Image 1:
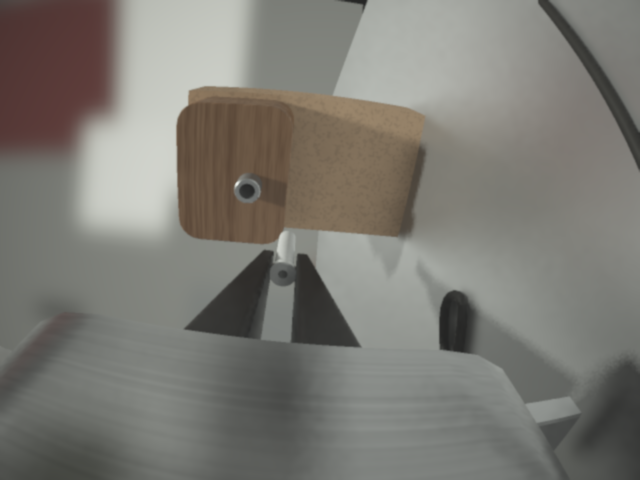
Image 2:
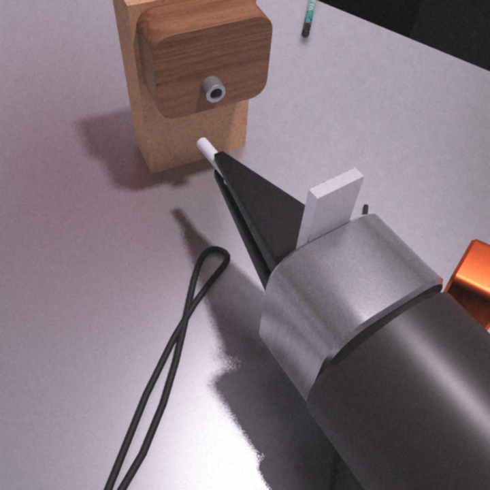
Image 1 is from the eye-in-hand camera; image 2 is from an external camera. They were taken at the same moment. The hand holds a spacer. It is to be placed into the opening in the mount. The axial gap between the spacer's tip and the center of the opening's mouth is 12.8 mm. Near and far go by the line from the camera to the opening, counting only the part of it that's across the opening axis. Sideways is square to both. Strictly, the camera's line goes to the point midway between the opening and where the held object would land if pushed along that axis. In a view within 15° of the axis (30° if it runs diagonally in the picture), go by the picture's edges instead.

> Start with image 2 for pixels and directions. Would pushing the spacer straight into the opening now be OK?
Not yet. Tilt the spacer's back end 8 deg left, pivoting on its leading end. Shift the spacer 20.5 mm right and 11.5 mm closer to the camera. Then guide it straight in.
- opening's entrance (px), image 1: [247, 191]
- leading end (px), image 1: [287, 238]
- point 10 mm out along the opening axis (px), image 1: [243, 200]
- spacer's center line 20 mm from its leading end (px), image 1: [284, 258]
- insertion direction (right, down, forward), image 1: [-0.06, -0.48, 0.87]
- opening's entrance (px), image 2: [216, 94]
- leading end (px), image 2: [201, 142]
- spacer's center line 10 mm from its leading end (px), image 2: [211, 153]
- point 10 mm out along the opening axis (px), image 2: [223, 105]
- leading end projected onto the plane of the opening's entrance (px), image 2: [192, 127]
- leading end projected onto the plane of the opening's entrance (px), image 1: [288, 224]
